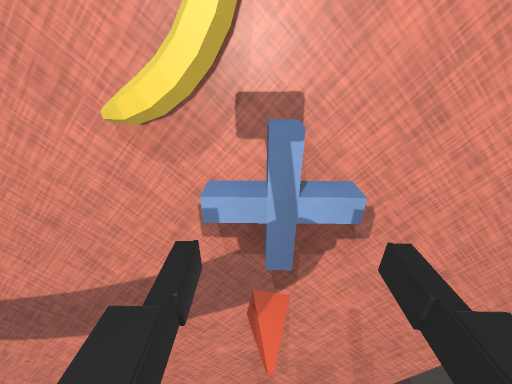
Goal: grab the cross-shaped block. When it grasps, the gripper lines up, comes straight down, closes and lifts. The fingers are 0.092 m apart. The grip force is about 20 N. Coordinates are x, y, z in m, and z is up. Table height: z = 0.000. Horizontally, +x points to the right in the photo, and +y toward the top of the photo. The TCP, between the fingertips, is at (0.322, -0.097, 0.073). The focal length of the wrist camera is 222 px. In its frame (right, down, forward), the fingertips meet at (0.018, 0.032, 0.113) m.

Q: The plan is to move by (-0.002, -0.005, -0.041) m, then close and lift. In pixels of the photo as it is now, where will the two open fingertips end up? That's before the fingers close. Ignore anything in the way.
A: (213, 217) and (348, 218)

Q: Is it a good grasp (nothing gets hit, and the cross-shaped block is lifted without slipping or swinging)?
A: No

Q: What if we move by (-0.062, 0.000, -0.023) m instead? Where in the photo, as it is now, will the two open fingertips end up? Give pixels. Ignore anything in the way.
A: (107, 226) and (258, 228)

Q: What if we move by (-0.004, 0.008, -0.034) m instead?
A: (205, 206) and (351, 208)

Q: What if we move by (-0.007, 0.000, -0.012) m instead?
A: (192, 239) and (358, 241)

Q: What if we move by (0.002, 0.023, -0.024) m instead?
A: (210, 193) and (376, 194)

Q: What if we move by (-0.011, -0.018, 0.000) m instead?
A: (184, 279) and (352, 281)

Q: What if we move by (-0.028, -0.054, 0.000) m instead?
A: (165, 319) and (312, 322)
